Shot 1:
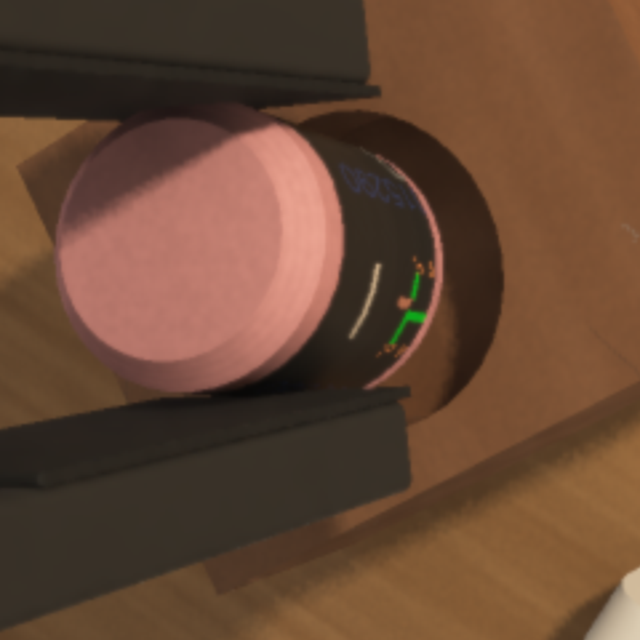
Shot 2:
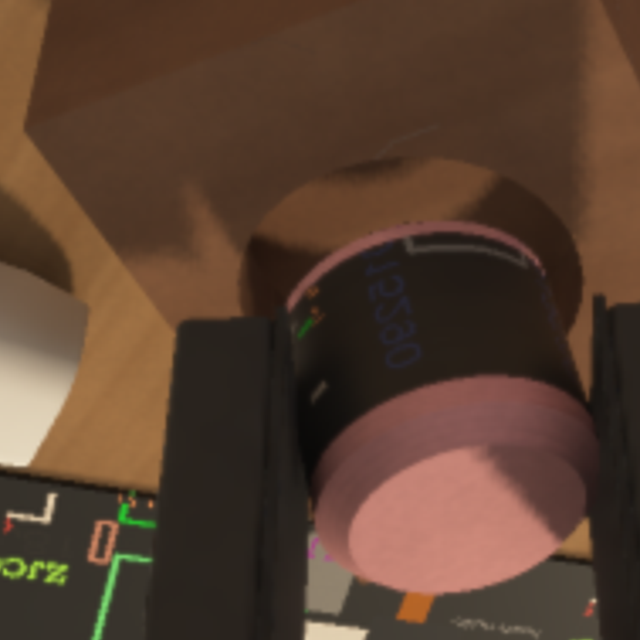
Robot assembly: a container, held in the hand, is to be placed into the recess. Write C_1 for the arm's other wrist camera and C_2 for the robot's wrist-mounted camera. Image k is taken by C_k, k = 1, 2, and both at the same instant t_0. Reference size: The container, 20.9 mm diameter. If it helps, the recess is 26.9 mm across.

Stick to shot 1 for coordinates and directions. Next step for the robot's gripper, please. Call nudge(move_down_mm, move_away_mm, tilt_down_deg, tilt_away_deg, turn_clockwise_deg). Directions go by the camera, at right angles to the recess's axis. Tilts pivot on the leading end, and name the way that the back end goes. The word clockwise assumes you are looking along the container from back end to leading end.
nudge(0.0, -0.9, 10, 6, 0)

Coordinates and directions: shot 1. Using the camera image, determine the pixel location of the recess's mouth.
[358, 272]

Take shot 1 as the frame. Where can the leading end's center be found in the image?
[335, 275]

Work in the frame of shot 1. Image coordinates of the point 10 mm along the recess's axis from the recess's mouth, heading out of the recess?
[279, 280]

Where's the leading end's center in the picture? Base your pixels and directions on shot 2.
[410, 299]

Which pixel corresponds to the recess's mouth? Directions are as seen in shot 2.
[411, 291]

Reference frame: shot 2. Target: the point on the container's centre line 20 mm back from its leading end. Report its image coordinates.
[465, 509]

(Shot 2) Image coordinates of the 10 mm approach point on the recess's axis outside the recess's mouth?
[413, 384]

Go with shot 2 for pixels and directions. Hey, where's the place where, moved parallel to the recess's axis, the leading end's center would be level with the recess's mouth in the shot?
[410, 283]

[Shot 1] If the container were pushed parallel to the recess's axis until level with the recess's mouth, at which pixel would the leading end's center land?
[349, 273]

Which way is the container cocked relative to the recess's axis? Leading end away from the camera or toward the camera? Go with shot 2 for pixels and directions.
Toward

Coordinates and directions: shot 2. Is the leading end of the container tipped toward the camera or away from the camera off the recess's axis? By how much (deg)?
Toward, 5°

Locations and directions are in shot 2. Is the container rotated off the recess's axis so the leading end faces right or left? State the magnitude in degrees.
Left, 10°
